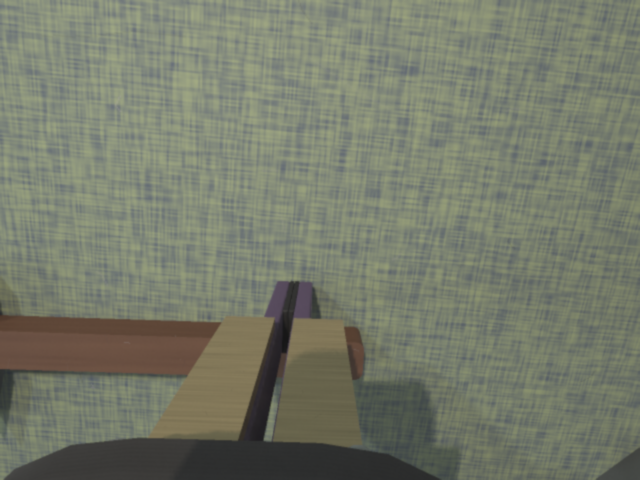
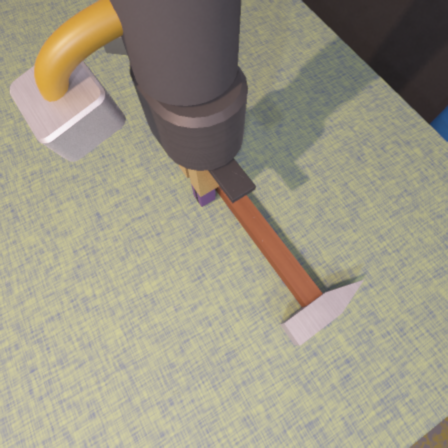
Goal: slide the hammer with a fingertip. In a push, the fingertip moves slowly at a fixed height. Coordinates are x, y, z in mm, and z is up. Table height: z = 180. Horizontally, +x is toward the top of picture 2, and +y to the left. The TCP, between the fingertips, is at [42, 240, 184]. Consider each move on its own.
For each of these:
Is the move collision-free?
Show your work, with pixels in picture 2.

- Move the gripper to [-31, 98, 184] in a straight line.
Path of the gripper's tip: [204, 197] to [343, 262]
Height above the table: 4 mm to 4 mm
After 15 mm, a finger hits the hammer at [219, 188].
Answer: No.

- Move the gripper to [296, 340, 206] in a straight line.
Path of the gripper's tip: [204, 197] to [133, 19]
Height above the table: 4 mm to 26 mm
After 33 mm, a finger hits the hammer at [202, 169].
Answer: No.
